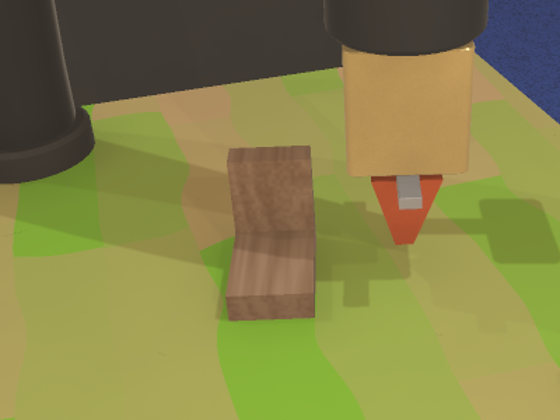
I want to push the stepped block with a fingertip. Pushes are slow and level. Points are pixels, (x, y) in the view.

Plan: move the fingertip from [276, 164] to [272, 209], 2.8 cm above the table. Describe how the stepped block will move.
It slides along with almost no turn.
